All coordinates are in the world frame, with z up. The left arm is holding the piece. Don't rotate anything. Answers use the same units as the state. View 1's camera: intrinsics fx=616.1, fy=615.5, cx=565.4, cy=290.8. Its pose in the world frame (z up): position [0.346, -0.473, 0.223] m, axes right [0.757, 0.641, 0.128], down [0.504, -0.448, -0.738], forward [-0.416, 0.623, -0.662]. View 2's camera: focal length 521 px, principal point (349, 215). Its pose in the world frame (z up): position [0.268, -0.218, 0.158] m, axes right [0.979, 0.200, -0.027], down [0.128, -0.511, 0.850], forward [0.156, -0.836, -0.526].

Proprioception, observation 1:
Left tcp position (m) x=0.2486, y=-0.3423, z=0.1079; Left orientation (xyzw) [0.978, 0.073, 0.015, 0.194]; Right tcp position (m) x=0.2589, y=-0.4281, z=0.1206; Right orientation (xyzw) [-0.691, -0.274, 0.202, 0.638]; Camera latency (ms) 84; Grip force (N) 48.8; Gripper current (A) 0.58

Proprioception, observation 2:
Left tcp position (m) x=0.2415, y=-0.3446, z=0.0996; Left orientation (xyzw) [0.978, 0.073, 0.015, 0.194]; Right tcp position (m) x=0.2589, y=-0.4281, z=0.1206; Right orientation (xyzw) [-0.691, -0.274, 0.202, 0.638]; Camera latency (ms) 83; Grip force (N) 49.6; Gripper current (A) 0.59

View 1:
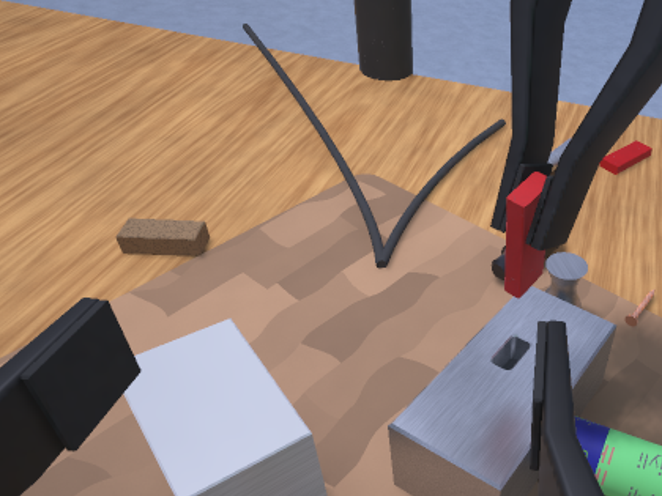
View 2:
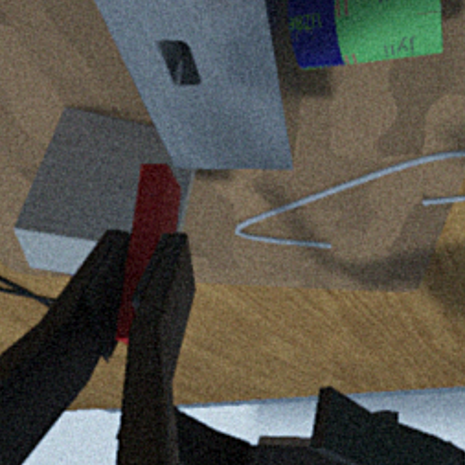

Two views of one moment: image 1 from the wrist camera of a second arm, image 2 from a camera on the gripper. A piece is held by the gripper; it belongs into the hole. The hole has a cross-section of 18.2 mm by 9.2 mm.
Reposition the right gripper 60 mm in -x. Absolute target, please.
x=0.1989, y=-0.4281, z=0.1206
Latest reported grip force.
49.6 N
